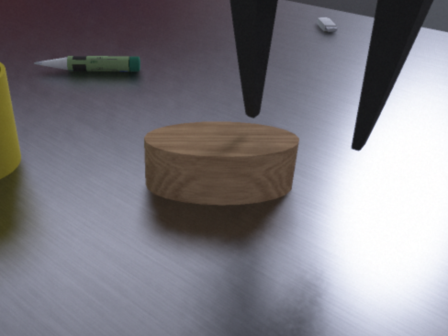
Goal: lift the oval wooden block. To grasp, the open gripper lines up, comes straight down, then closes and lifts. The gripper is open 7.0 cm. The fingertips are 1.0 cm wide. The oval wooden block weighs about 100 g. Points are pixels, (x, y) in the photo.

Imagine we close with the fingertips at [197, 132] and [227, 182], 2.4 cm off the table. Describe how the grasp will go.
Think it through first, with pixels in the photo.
Way in: clear.
The fingers overlap it by 1.6 cm from their tips.
Width at the pads: 5.2 cm
Once gripped, the pads press on it about 5° from head-on.
Weight: about 100 g
Center of mass: [220, 161], 0.6 cm horizontally from the middle of where it's gripped
The pads can hold that.
Answer: It's held firmly, and lifts cleanly.
